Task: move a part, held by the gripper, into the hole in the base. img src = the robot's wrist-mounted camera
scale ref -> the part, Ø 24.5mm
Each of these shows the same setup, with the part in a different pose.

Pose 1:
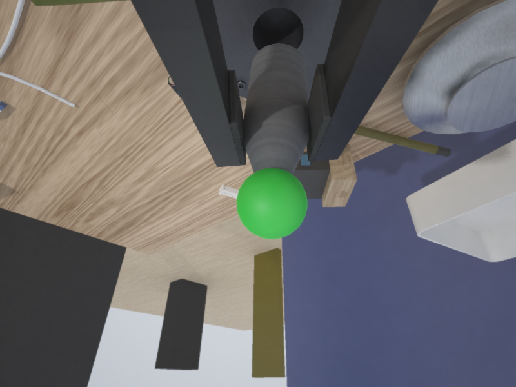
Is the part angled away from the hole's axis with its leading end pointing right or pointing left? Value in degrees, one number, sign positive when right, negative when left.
3

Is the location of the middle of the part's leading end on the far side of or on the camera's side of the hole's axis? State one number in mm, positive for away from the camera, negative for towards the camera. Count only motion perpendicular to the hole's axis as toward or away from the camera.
2

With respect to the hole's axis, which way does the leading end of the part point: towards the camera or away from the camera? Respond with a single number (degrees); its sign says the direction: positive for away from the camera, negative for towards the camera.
1

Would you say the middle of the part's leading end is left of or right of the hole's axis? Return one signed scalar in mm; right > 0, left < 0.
0

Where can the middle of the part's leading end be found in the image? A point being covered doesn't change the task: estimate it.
[278, 69]

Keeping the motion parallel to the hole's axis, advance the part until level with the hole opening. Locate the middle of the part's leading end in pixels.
[277, 39]

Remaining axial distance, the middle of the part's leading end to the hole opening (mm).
25 mm

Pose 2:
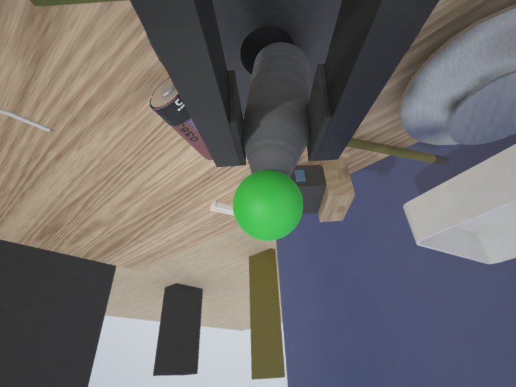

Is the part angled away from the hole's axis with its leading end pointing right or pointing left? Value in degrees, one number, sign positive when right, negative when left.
8

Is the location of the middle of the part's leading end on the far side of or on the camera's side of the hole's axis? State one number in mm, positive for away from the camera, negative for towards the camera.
4

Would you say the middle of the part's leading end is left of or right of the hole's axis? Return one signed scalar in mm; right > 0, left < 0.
5

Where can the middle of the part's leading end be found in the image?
[281, 68]

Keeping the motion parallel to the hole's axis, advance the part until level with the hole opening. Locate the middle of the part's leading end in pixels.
[280, 59]

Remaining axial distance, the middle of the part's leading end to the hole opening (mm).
6 mm

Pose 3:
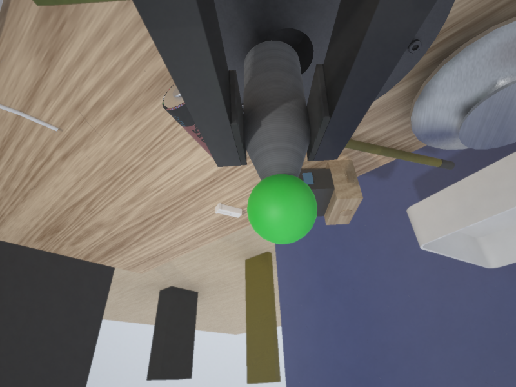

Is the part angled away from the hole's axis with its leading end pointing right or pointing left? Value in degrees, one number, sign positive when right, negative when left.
2

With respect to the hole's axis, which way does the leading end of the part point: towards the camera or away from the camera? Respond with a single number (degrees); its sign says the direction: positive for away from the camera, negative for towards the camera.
-3

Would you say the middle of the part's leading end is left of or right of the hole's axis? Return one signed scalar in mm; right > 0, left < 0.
-7

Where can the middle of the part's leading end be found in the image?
[271, 66]

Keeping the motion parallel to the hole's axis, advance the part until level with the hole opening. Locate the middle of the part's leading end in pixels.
[270, 58]

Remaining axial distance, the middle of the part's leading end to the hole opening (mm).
6 mm

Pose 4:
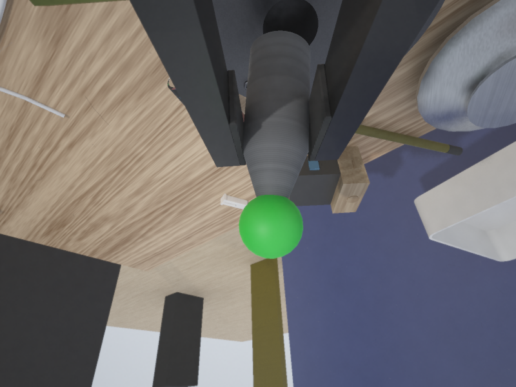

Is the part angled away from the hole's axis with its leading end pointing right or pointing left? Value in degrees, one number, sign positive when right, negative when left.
11

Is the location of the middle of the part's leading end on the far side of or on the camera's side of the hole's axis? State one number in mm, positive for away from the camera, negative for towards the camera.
-2

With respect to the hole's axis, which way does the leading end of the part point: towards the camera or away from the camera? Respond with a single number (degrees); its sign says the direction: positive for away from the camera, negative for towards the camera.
-18

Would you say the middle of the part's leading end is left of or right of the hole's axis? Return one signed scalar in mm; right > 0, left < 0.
-6

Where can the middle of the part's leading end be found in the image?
[280, 53]

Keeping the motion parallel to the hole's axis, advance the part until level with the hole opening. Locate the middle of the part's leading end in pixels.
[276, 28]

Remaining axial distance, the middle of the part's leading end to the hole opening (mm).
21 mm

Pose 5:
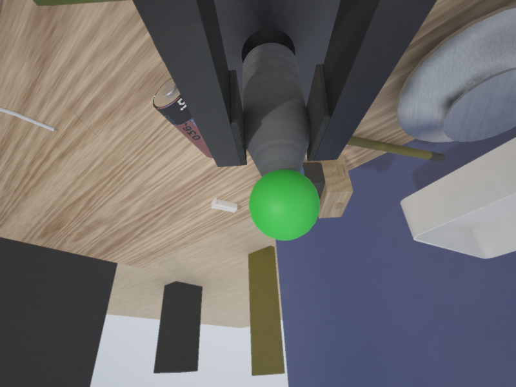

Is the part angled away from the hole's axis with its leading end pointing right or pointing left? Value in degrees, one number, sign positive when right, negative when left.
0

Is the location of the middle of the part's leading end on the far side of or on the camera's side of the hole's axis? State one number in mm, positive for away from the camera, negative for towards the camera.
0

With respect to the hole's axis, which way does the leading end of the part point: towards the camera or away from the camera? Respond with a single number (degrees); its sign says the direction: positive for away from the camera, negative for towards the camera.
0

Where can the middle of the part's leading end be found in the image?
[269, 68]

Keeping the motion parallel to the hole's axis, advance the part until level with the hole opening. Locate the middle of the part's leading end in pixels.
[268, 56]

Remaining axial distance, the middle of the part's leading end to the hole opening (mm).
10 mm

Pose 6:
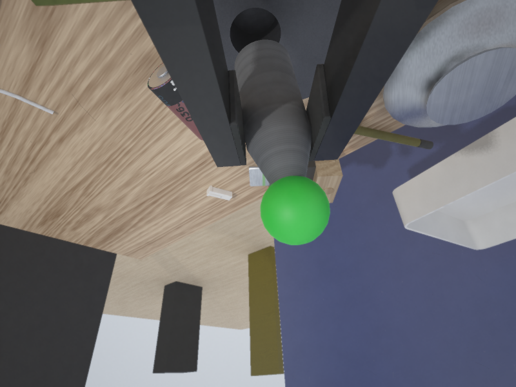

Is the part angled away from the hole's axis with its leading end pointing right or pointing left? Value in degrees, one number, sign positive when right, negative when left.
-5

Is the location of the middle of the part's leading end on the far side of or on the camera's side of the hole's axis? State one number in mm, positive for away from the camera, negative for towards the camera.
-1

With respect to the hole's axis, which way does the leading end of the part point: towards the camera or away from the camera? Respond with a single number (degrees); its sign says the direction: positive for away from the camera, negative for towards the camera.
-5

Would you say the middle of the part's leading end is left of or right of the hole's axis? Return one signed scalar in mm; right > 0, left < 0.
2

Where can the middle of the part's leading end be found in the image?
[262, 65]

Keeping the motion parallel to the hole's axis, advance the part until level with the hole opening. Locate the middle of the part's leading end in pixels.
[259, 33]

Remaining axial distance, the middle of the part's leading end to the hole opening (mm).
26 mm

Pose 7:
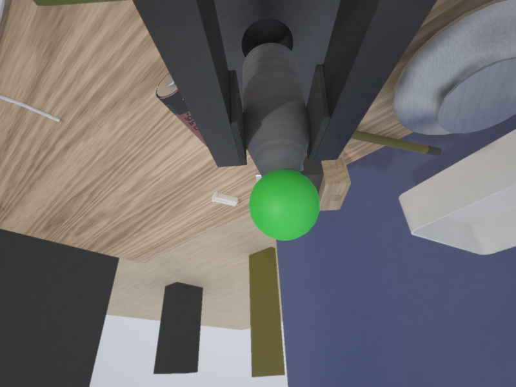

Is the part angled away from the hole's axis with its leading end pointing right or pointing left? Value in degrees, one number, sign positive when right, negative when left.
0

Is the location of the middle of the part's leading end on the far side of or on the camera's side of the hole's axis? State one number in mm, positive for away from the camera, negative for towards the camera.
0

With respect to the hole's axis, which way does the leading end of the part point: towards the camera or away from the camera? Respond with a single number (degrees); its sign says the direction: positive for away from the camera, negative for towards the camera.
0

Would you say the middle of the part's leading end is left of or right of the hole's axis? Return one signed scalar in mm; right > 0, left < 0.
0

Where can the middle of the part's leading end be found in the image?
[269, 68]

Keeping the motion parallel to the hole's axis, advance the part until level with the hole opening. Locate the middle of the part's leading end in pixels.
[267, 45]

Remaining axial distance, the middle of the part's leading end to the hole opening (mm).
19 mm

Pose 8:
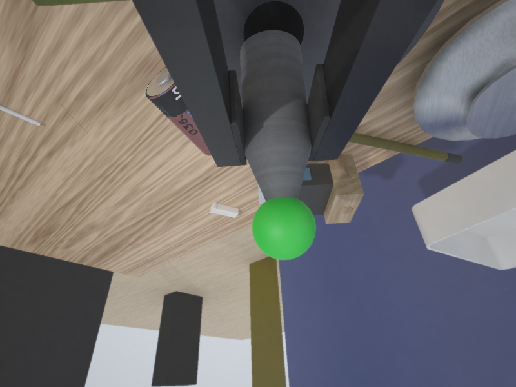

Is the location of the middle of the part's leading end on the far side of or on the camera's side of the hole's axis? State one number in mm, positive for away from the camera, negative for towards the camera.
3

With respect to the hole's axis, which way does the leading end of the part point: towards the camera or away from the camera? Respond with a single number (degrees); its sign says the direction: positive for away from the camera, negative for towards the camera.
-22

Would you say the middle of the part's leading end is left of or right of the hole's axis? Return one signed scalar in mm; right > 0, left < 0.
-2

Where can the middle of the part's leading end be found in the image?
[270, 52]

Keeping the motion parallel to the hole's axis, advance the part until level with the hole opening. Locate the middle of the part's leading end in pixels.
[268, 41]

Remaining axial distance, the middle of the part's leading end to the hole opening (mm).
8 mm
